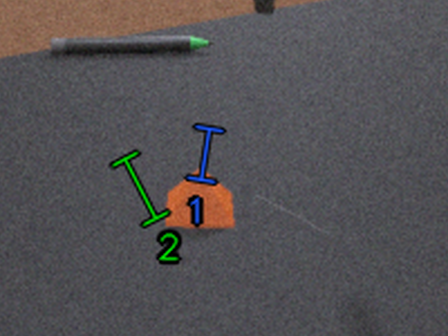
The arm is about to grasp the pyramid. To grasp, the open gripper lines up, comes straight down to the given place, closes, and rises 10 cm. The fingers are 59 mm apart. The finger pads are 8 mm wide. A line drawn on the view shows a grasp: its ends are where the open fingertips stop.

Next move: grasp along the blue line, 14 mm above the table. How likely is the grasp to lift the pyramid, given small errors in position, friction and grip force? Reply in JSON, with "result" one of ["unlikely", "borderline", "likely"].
{"result": "unlikely"}
